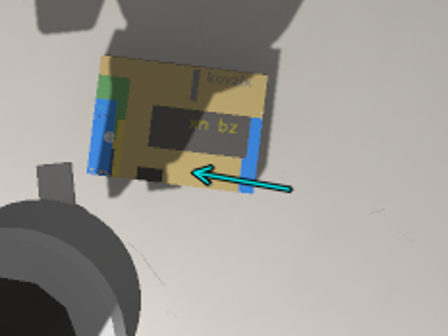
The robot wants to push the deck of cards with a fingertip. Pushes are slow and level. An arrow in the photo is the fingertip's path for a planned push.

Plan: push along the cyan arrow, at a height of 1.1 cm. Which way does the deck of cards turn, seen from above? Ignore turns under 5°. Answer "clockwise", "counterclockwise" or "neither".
clockwise
